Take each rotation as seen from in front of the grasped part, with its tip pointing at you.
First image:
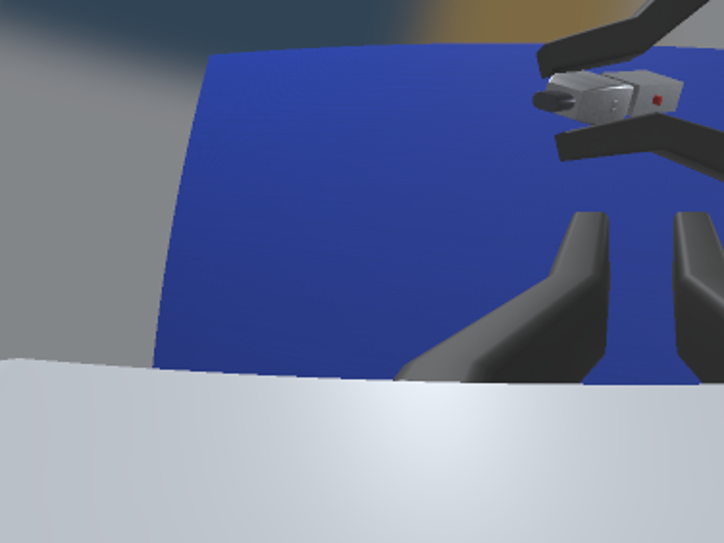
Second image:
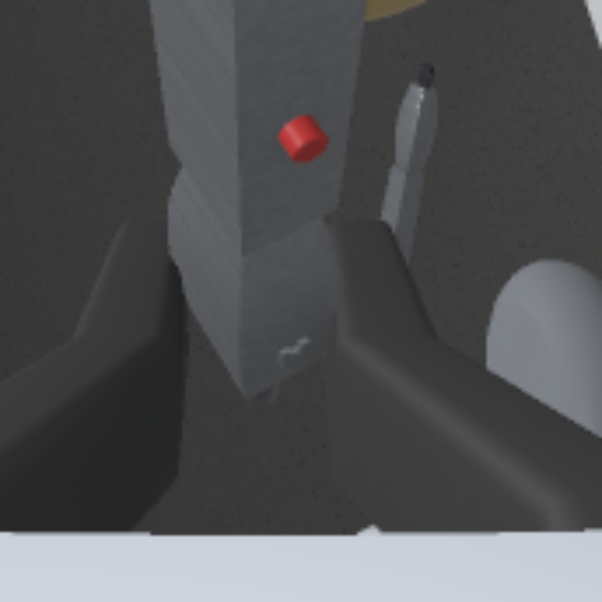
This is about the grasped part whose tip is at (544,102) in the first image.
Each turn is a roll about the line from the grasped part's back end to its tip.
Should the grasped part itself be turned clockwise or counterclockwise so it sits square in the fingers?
counterclockwise

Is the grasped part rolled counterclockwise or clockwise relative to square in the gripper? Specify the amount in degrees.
clockwise, 30°

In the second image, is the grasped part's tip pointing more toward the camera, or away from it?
away
